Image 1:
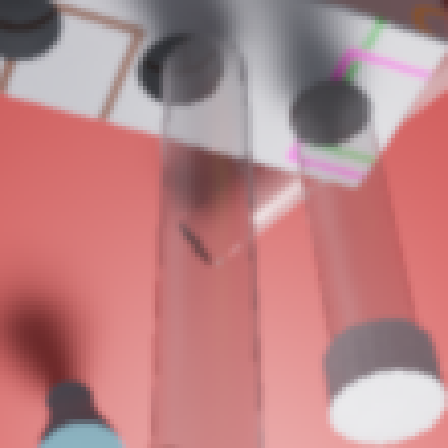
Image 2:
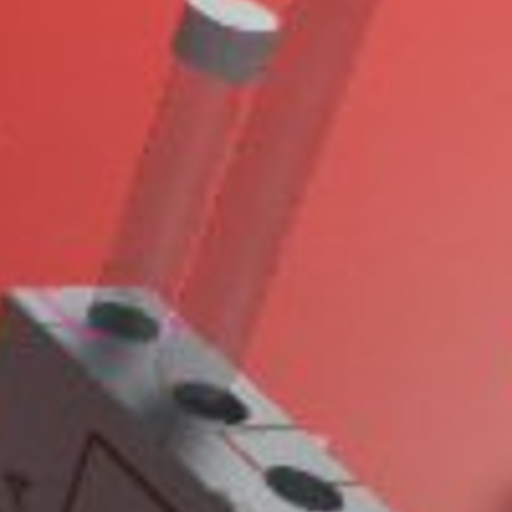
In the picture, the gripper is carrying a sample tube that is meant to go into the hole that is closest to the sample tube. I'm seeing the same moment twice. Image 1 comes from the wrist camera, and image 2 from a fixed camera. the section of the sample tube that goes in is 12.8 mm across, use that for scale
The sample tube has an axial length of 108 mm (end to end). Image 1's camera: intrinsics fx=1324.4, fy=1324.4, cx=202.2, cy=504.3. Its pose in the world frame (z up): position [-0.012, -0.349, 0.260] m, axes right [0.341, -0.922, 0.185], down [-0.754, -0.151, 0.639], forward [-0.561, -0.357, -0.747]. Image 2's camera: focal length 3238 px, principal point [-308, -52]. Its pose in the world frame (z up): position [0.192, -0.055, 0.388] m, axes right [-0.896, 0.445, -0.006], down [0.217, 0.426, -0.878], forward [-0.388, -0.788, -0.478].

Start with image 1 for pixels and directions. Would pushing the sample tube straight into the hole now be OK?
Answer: No. Swing the sample tube's tail end 3.7° right and 8.8° away from the camera, pivoting on its tip. Move the sample tube 3.9 mm left and 1.7 mm away from the camera. Then slide it straight in.
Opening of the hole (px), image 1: [180, 71]
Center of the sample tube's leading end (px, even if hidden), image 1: [205, 70]
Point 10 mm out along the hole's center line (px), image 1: [185, 114]
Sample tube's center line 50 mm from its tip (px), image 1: [206, 276]
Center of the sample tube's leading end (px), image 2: [191, 380]
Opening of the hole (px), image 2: [210, 402]
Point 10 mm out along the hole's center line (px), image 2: [229, 350]
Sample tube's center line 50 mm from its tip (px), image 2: [283, 135]
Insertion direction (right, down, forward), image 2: [-0.25, 0.90, 0.35]
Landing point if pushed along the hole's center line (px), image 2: [186, 394]
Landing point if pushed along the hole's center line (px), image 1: [204, 59]
